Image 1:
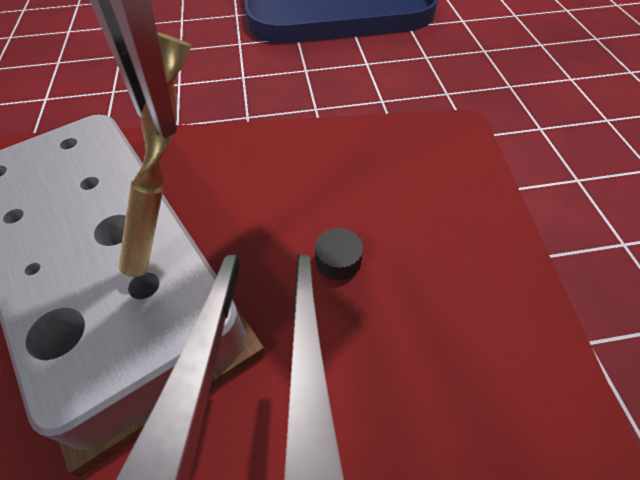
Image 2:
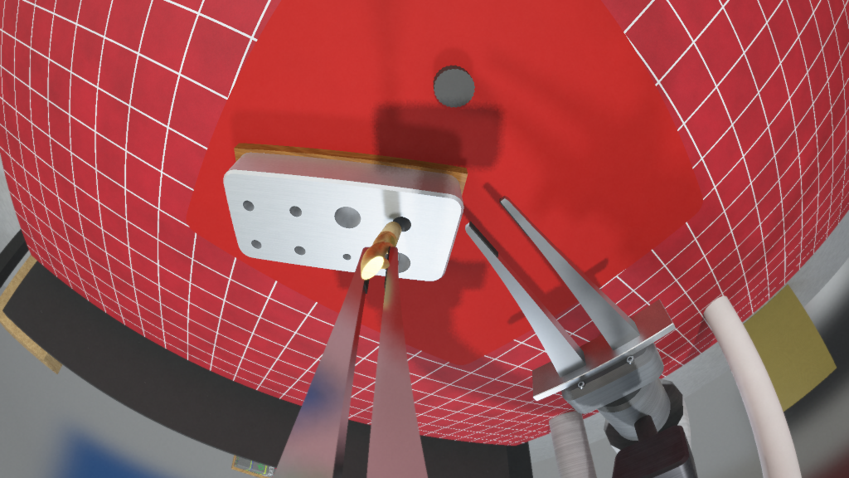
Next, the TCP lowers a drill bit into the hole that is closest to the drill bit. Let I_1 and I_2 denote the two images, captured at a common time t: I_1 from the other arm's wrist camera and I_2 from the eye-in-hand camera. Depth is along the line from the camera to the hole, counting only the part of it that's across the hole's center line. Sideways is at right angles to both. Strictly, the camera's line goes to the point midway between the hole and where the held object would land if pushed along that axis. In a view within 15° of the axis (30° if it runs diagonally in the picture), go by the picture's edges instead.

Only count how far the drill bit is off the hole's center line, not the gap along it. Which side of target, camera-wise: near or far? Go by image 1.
Far.
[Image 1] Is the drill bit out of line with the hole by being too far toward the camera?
No
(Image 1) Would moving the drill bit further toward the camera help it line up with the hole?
Yes
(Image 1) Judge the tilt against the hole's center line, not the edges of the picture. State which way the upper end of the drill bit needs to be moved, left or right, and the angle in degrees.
Left, 30 degrees
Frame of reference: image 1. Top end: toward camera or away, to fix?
toward
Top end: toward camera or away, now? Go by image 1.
away
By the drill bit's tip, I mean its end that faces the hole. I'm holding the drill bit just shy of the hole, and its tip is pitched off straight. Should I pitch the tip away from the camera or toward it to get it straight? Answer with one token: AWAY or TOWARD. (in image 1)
AWAY
